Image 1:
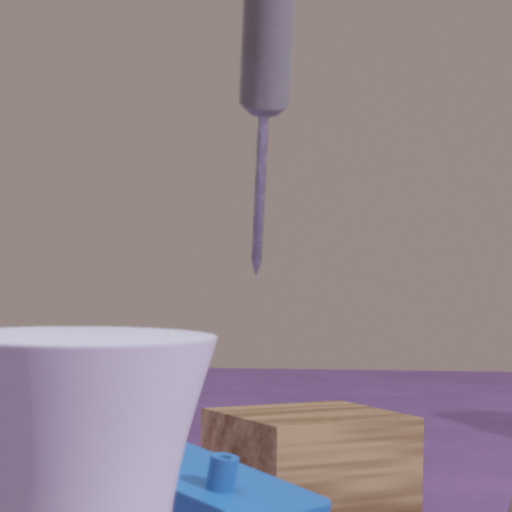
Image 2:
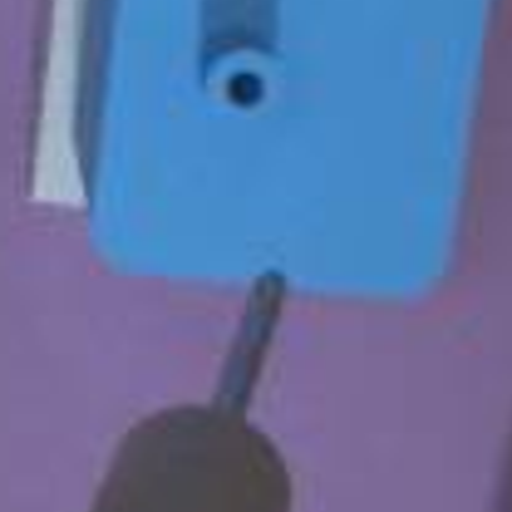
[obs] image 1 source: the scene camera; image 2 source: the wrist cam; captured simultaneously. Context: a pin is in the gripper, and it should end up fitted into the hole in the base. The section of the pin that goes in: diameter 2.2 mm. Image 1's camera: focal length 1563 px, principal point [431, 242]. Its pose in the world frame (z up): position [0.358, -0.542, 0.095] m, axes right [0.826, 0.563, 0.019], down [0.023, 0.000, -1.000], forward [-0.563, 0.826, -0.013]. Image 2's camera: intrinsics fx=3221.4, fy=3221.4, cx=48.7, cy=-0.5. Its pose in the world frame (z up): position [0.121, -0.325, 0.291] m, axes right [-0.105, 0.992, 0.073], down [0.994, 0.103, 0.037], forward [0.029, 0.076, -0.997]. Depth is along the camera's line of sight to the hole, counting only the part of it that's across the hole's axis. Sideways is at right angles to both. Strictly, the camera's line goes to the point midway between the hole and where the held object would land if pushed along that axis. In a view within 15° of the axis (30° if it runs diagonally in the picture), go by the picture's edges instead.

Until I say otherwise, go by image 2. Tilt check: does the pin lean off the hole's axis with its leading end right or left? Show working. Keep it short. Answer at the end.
Leading end at [277, 271]
30 mm back along its center line: [216, 443]
If it were straight, that would be at [341, 437]
The difference has a component of 118.4 px left
At about 17.78 px/mm, that's 118.4 / 17.78 = 6.7 mm
Its back end leans asin(6.7 / 30) = 13° that way, so its leading end points right
Final answer: Right
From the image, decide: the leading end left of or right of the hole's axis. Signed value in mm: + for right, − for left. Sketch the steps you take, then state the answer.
Leading end at [277, 271], hole at [245, 88]
Gap along the axis ≈ 40.5 mm
Pushed straight in, it lands at [214, 108]
Its miss has a component of 36.5 px left
Scale that way ≈ 12.93 px/mm
Offset = 36.5 / 12.93 = 2.8 mm
Final answer: -2.8
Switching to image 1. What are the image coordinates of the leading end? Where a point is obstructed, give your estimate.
[255, 274]
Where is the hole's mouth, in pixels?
[225, 456]
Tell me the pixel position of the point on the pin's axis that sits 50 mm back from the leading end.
[267, 40]
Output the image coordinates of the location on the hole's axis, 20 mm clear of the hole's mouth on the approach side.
[240, 366]
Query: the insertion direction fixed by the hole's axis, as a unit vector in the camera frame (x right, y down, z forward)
[-0.18, 0.98, 0.12]
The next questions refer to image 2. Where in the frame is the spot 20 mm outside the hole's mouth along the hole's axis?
[276, 160]
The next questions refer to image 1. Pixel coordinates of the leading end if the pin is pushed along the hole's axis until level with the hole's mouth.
[224, 460]
